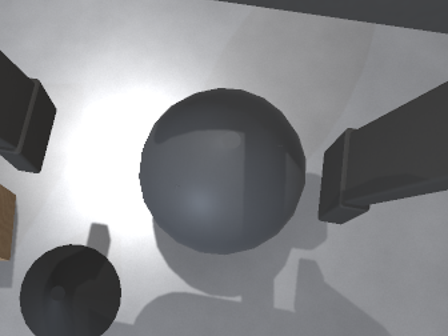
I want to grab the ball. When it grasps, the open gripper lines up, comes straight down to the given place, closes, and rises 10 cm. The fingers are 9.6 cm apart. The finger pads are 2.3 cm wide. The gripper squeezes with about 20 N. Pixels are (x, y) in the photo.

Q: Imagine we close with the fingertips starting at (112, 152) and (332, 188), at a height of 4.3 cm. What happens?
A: It's held firmly, and lifts cleanly.
